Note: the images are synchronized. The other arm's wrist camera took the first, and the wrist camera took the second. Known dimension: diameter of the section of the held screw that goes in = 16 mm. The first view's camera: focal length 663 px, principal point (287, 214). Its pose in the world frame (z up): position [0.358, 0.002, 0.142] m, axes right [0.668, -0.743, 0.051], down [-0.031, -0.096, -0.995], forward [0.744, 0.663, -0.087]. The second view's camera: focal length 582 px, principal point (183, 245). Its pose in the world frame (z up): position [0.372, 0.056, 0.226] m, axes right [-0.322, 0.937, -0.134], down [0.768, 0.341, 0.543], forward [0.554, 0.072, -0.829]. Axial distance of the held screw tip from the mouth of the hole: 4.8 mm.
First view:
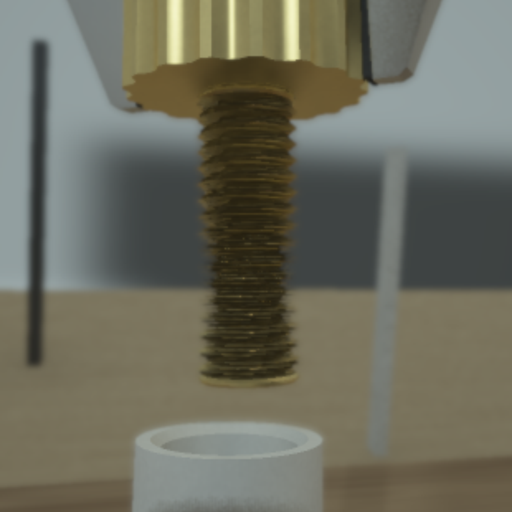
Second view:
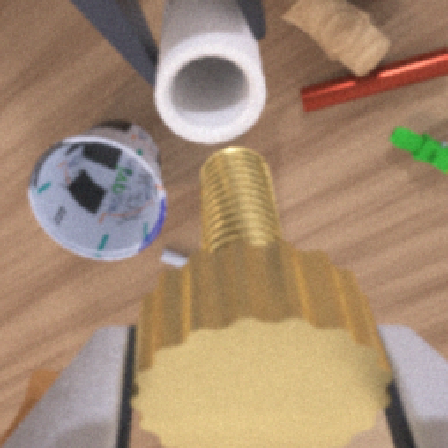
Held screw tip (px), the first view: (249, 381)
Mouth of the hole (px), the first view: (230, 437)
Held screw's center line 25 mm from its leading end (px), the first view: (247, 217)
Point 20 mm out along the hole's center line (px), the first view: (233, 276)
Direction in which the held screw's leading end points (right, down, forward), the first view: [0.01, 1.00, -0.10]
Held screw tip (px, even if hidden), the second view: (234, 175)
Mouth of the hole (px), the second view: (210, 96)
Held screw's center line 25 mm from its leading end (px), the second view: (242, 249)
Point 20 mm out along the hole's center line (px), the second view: (212, 151)
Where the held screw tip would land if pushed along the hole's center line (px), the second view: (233, 162)
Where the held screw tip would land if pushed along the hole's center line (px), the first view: (248, 413)
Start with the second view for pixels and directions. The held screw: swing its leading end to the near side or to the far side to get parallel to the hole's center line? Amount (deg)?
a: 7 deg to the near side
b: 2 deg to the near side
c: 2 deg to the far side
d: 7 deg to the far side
b
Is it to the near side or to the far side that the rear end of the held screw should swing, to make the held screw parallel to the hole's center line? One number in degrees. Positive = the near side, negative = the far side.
-2
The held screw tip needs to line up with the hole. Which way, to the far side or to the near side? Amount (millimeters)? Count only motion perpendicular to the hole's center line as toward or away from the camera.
17.4 mm to the near side
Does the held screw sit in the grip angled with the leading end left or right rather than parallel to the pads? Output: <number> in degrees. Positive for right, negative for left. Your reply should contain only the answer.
-1
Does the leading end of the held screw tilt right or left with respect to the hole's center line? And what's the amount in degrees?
1 deg left
